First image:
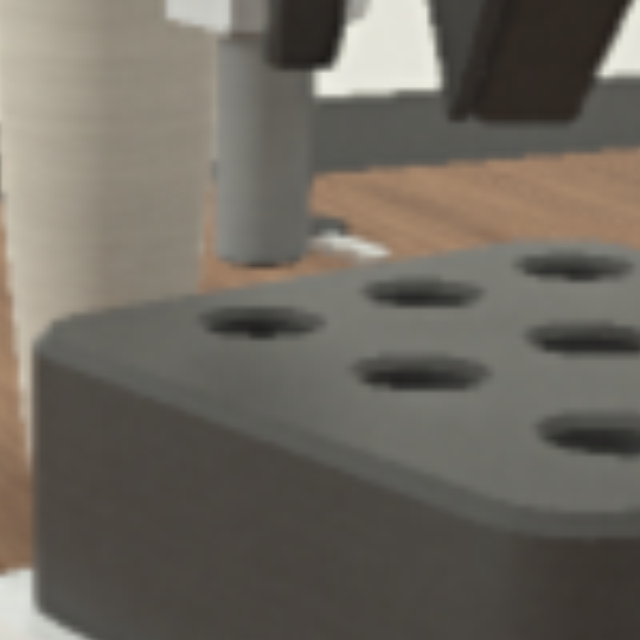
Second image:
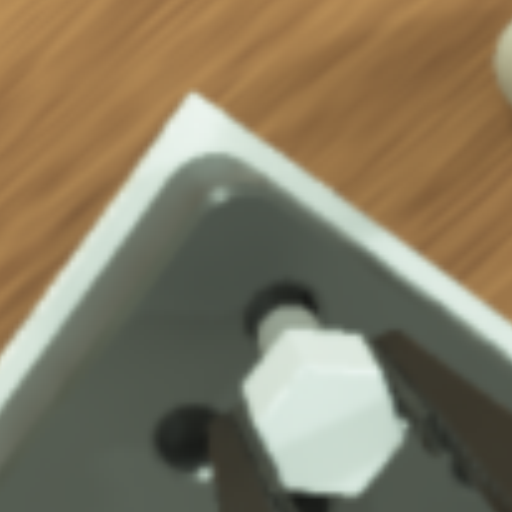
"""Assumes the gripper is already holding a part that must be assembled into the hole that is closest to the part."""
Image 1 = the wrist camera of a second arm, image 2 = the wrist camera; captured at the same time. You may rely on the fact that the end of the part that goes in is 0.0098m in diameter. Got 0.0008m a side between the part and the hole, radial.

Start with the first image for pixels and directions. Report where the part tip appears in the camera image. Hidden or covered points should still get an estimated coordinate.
(261, 256)
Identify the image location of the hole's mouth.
(259, 321)
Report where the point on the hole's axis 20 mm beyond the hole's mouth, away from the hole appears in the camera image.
(264, 129)
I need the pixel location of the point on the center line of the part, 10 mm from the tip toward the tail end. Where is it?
(263, 161)
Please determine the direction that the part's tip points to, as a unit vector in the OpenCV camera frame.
[0.04, 0.92, 0.39]
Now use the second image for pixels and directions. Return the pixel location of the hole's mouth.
(285, 320)
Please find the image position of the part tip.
(289, 335)
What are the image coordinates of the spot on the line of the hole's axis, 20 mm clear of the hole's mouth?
(312, 359)
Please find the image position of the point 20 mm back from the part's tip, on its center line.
(308, 379)
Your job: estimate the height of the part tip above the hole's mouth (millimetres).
7.1
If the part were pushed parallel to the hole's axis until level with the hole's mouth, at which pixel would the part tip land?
(280, 322)
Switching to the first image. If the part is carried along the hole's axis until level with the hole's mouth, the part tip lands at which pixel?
(259, 323)
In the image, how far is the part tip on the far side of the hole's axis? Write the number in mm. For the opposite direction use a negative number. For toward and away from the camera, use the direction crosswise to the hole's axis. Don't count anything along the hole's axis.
-0.9
